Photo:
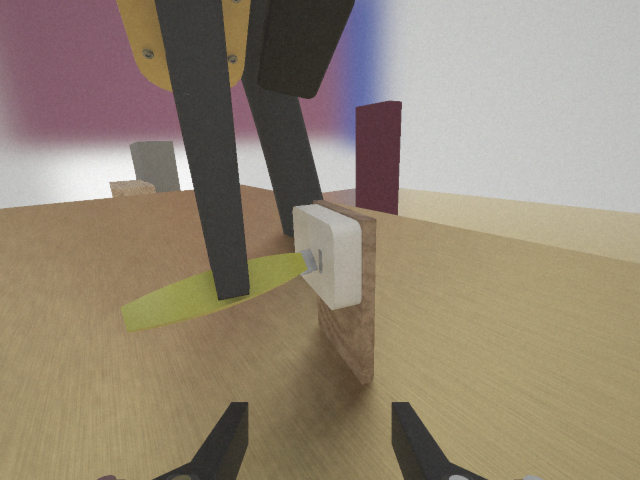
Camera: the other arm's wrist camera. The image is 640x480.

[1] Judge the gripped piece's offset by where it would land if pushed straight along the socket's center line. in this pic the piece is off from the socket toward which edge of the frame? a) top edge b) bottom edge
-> a

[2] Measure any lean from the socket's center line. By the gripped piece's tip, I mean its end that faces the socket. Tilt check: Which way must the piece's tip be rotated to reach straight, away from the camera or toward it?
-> The tip must be rotated 10° toward the camera.

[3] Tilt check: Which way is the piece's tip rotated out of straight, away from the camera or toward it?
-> The tip is rotated 10° away from the camera.

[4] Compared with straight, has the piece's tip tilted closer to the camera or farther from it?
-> Farther from the camera.

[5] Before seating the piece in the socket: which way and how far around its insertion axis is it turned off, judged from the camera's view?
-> counterclockwise 32°

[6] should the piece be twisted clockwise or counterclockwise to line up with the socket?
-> clockwise

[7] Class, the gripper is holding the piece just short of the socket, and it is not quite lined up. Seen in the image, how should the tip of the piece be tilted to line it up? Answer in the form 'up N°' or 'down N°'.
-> down 7°

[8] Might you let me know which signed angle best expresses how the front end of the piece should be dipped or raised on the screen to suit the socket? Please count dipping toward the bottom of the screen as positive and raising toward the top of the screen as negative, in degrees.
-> +7°

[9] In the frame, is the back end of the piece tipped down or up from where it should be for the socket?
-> down
